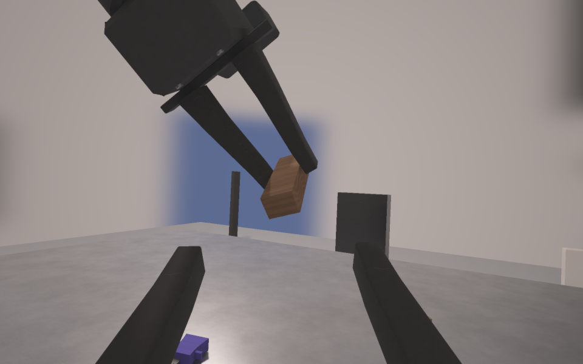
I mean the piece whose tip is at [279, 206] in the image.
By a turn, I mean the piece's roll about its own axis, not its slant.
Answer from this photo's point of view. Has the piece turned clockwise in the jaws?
Yes
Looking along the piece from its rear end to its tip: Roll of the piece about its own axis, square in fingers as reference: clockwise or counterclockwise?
Counterclockwise
